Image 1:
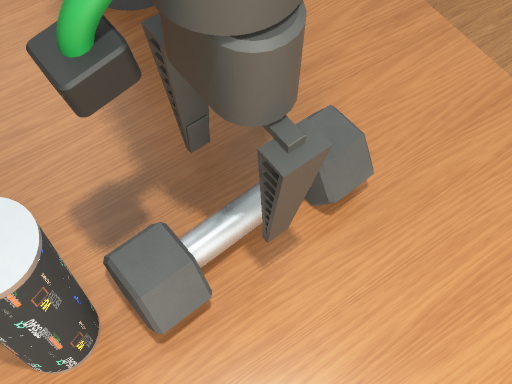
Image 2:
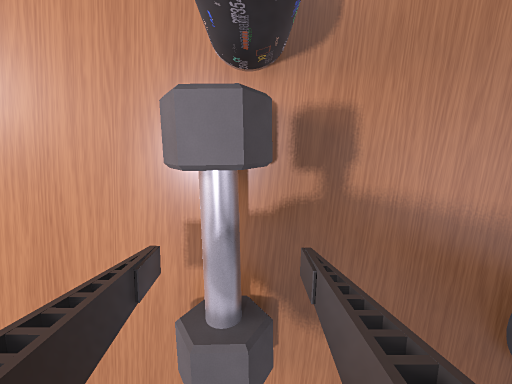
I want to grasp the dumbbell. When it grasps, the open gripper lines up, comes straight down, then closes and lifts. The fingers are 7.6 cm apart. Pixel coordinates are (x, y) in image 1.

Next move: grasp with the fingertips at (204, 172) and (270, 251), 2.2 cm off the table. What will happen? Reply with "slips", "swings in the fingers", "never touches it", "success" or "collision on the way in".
success
